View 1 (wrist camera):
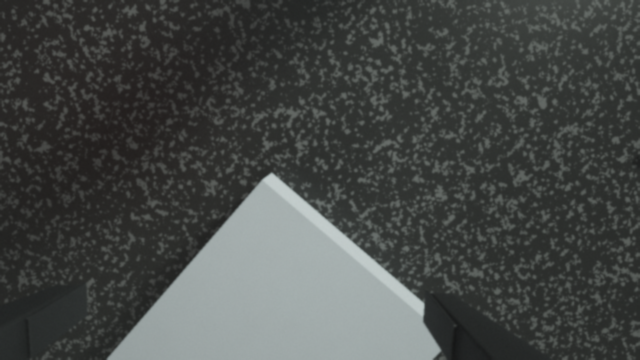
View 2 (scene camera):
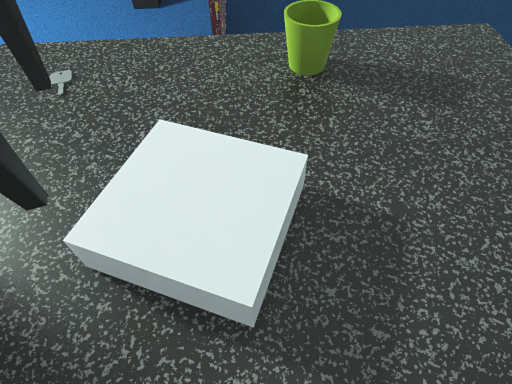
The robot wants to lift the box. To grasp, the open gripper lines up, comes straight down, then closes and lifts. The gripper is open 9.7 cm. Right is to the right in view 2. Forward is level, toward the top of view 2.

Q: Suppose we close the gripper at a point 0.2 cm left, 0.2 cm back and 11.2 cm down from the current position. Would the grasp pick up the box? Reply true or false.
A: false
